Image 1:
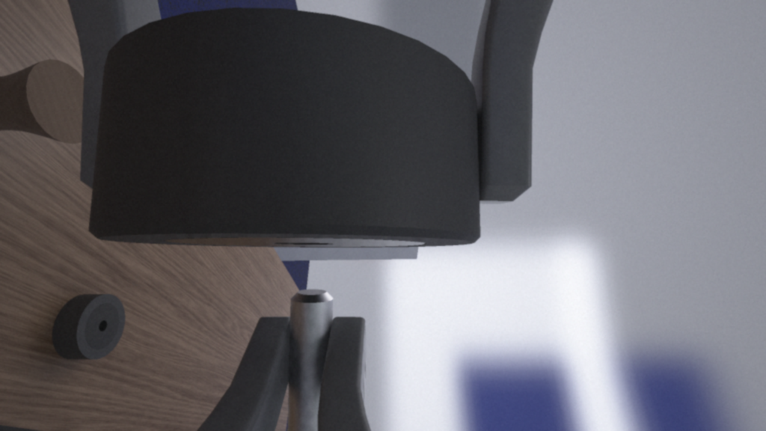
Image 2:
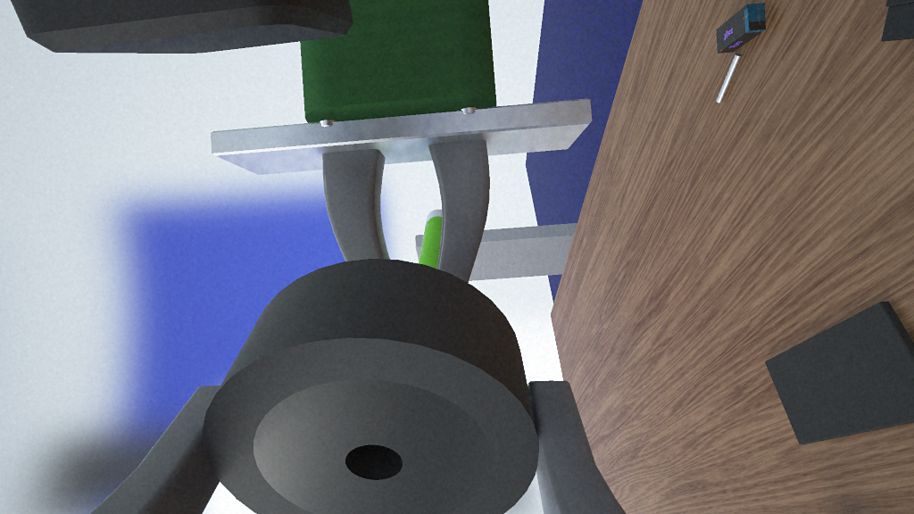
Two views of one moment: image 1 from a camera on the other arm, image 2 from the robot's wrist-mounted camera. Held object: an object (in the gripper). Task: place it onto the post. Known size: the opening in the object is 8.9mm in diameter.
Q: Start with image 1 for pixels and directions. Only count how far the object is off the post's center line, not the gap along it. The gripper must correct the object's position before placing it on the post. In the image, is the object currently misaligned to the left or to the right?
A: To the left
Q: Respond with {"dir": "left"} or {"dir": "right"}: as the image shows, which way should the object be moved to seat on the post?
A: {"dir": "right"}
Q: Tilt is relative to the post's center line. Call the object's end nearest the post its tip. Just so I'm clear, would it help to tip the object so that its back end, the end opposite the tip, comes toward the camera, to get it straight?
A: Yes
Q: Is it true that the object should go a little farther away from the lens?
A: Yes
